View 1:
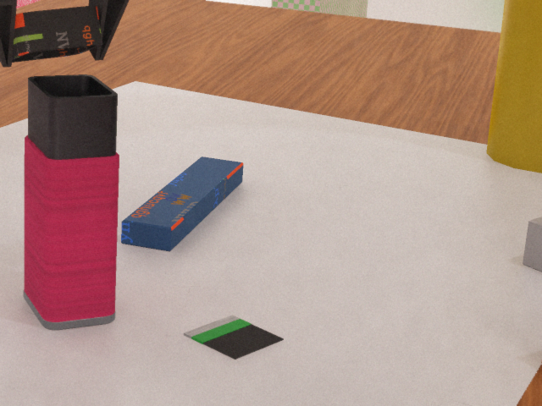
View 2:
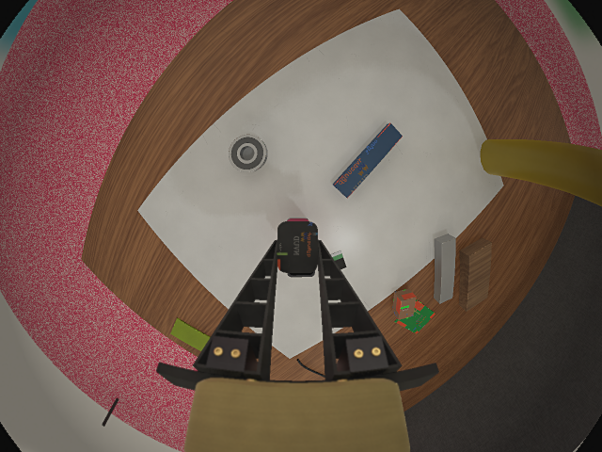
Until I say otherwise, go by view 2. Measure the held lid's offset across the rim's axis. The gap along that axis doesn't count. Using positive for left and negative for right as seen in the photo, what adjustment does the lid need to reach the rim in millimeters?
-1 mm
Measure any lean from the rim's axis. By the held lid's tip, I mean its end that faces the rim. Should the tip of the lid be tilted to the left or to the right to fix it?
The tip should be tilted to the left.
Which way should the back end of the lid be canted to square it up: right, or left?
It should be canted right.
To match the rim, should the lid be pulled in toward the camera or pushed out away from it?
Pushed out
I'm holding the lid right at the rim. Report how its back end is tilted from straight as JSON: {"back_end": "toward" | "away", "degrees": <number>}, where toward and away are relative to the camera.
{"back_end": "toward", "degrees": 19}
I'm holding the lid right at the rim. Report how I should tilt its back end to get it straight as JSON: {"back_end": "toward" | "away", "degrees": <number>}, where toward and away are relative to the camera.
{"back_end": "away", "degrees": 19}
